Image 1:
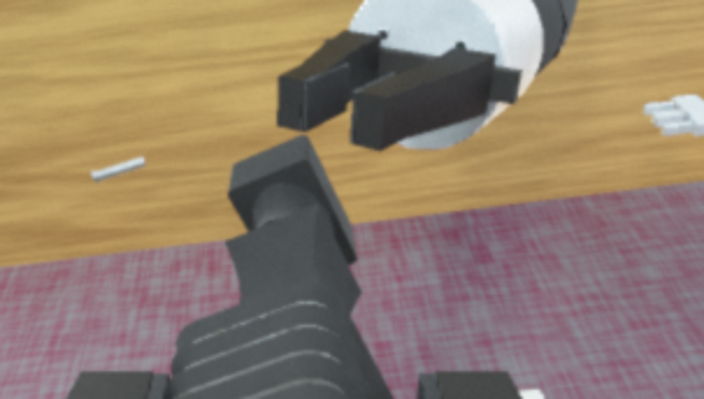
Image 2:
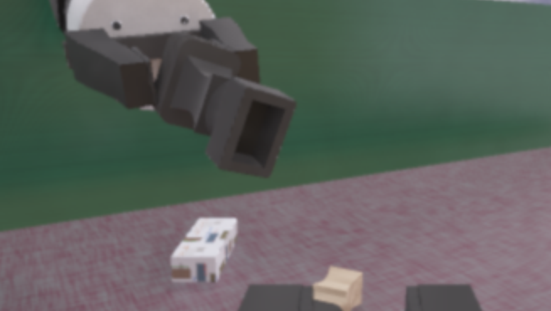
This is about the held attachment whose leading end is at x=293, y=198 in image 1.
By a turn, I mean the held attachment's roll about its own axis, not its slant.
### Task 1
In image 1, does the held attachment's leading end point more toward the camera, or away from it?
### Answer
away

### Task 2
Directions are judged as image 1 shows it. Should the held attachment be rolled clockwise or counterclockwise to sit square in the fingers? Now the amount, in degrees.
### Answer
clockwise, 25°
